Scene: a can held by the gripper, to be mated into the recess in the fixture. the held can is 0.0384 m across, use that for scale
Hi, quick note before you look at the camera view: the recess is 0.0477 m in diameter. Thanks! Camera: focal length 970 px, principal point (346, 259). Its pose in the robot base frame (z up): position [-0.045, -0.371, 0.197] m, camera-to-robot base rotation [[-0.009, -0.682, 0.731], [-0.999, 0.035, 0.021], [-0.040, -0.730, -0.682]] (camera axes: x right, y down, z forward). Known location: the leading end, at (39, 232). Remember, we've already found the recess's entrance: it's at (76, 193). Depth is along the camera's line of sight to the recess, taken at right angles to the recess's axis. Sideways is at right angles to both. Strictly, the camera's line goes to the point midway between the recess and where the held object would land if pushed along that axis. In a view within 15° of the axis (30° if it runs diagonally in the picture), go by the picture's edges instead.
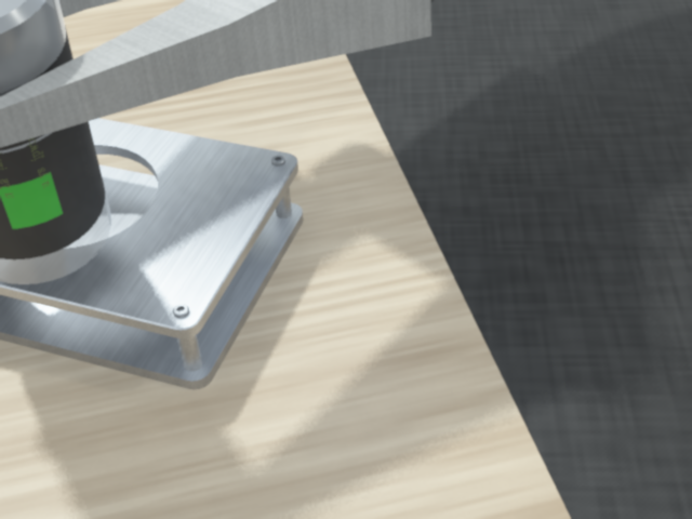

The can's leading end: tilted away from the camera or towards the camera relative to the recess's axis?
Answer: away
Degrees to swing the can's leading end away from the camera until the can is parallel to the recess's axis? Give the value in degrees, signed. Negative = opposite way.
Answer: -8
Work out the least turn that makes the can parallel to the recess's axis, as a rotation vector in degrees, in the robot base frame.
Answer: [-3, 7, 0]
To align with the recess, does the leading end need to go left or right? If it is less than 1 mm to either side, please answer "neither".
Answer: right
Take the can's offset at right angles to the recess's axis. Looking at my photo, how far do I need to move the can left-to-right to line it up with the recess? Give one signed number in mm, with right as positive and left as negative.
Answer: +12.5 mm
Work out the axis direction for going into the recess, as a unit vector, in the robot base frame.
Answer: [0.00, 0.00, -1.00]
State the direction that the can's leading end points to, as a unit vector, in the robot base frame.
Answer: [0.12, 0.06, -0.99]
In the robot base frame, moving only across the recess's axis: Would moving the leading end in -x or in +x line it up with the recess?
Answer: +x
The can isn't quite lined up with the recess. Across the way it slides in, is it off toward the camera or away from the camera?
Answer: toward
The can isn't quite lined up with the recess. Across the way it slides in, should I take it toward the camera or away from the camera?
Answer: away
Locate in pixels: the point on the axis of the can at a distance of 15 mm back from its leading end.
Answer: (26, 193)
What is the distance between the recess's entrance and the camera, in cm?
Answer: 29.4 cm
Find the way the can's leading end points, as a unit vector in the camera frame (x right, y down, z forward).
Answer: [-0.02, 0.64, 0.77]
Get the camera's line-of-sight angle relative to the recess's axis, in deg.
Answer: 53
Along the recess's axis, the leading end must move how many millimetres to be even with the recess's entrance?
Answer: 7.7 mm
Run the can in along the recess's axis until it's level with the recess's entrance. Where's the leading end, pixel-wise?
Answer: (47, 254)
